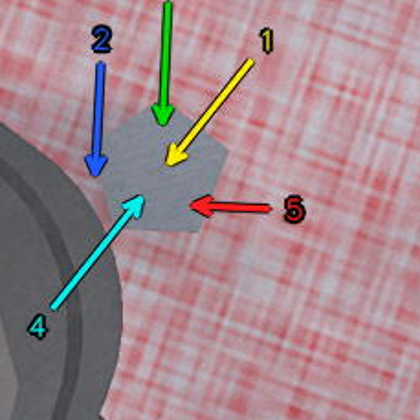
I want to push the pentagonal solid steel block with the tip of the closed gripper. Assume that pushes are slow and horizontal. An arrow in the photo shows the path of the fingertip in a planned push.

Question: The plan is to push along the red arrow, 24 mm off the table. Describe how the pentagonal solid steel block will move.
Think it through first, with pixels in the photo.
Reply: The push goes from (267, 208) to (194, 205).
In the photo, it goes mostly left.
The center of mass is at (159, 173).
The push's line passes below the center of mass.
Pushing left, below the center of mass, turns it clockwise.
Answer: It slides, and turns clockwise by about 15° (seen from above).
